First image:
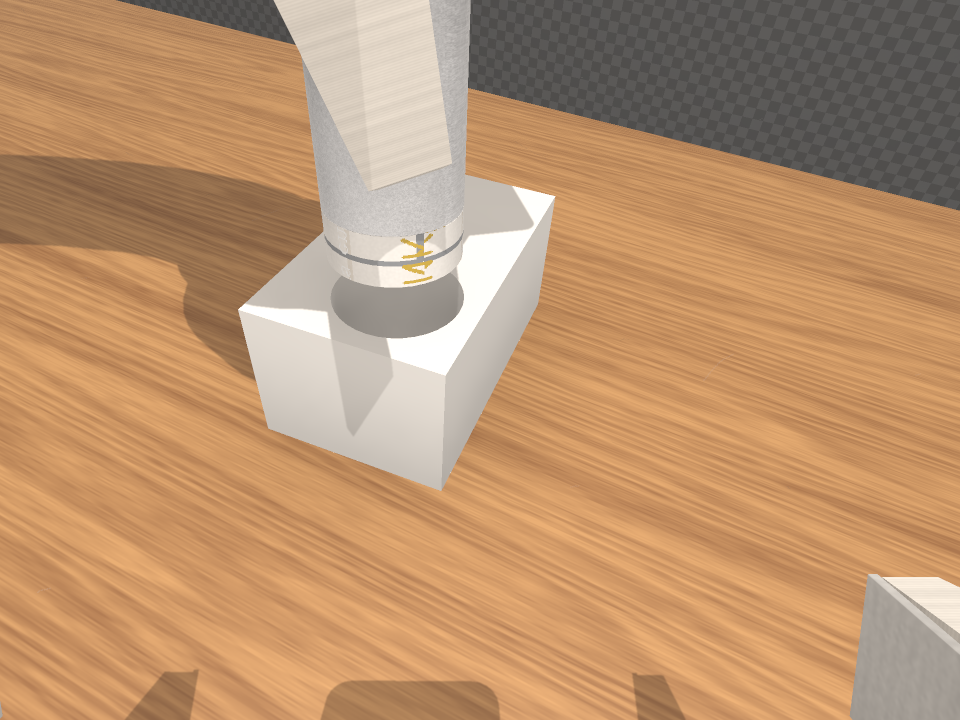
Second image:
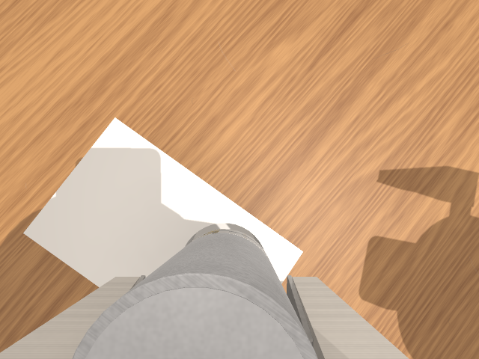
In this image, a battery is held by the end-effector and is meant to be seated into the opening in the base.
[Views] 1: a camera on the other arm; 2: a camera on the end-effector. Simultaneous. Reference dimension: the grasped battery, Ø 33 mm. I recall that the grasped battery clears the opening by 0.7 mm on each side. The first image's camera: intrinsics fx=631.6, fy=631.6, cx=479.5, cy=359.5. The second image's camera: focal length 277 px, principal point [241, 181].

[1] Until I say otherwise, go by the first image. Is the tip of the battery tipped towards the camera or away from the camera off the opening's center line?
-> towards
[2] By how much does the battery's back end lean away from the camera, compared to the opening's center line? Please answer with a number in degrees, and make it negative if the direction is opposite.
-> 3.3
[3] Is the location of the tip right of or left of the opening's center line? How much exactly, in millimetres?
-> left, 0.3 mm
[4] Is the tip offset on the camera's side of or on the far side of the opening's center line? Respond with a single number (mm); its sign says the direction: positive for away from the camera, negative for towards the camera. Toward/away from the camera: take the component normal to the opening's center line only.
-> -0.3
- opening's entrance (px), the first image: [398, 294]
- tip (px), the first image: [395, 251]
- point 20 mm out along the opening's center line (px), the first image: [396, 227]
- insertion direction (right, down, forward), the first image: [-0.06, 0.73, 0.68]
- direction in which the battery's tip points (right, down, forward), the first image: [-0.05, 0.76, 0.64]
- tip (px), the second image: [224, 277]
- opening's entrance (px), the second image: [223, 267]
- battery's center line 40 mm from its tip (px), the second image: [211, 332]
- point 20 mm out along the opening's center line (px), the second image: [223, 281]
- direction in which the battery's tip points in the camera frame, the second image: [0.00, 0.08, 1.00]
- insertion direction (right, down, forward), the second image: [-0.06, 0.08, 1.00]
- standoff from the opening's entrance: 13.5 mm
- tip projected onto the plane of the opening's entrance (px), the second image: [224, 268]
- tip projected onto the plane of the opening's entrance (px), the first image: [396, 295]
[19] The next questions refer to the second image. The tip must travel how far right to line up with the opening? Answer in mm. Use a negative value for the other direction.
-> -0.2
